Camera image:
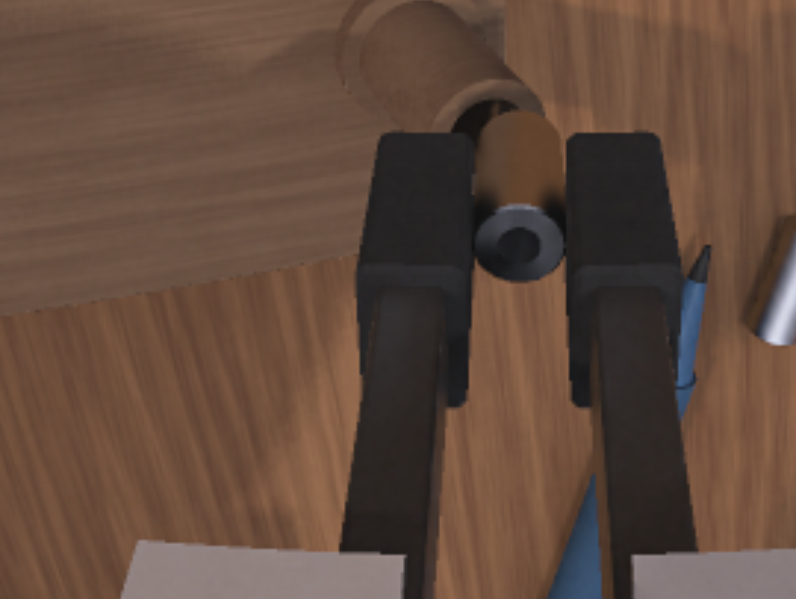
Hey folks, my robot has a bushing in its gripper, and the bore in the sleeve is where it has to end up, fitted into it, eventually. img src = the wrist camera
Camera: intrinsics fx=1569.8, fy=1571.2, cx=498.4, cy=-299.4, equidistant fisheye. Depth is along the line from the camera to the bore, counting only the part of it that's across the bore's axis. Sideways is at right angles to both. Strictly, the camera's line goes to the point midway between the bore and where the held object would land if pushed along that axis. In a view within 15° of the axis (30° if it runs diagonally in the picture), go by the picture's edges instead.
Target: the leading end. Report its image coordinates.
[519, 147]
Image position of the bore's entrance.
[487, 137]
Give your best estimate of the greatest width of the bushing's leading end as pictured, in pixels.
85 px
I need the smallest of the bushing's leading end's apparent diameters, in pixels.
73 px
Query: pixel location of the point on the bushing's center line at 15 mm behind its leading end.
[519, 233]
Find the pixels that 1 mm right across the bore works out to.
10.4
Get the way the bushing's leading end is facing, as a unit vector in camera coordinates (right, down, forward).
[0.01, -0.22, 0.98]
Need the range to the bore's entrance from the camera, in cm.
15.2 cm
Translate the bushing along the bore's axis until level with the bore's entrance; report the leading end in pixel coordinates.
[487, 112]
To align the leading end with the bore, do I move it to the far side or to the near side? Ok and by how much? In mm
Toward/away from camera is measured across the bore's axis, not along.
Far side, 2 mm
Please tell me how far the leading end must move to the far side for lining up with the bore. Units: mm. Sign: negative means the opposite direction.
2
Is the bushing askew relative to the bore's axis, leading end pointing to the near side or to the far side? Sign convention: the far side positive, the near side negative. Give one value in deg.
15
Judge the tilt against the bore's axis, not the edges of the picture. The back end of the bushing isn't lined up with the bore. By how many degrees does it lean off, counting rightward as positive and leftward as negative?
-19°
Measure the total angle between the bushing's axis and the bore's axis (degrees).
24°
